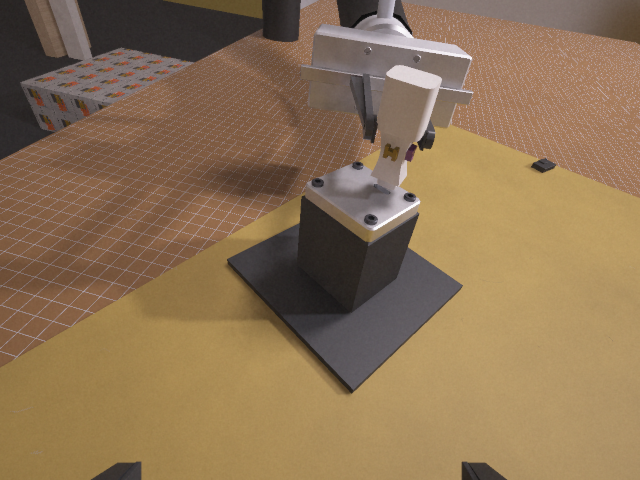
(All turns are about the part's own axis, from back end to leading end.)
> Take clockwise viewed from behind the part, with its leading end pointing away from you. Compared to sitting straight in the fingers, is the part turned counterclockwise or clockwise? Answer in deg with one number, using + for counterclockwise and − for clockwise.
-25
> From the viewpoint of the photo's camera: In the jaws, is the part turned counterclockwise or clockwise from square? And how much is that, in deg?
Clockwise, 25 deg
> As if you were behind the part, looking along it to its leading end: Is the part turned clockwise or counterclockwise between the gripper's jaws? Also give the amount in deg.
Clockwise, 25 deg
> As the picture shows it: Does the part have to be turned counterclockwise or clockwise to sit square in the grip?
Counterclockwise
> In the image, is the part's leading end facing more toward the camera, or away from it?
Away
